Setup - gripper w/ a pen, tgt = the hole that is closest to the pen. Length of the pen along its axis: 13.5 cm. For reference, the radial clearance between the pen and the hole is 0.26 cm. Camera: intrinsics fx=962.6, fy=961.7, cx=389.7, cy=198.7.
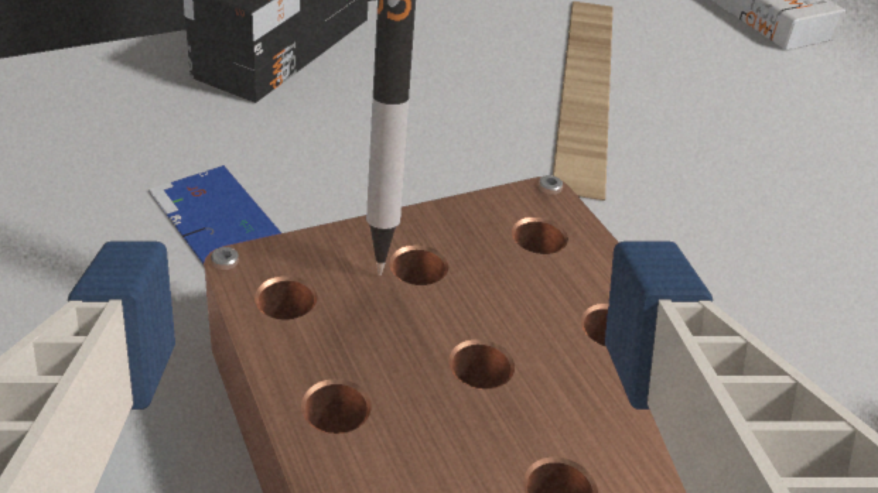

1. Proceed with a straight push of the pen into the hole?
Not yet. Tilt the pen's tail end 8 degrees towards the camera, pivoting on its leading end. Move the pen 9.6 mm right and 5.7 mm away from the camera. Then slide it straight in.
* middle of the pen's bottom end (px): (379, 274)
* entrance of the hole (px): (419, 264)
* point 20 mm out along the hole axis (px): (425, 203)
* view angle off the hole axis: 48 degrees
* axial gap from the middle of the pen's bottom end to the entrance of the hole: 1.0 mm
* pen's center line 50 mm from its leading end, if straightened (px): (390, 104)
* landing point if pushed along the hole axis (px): (379, 277)
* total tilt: 8 degrees
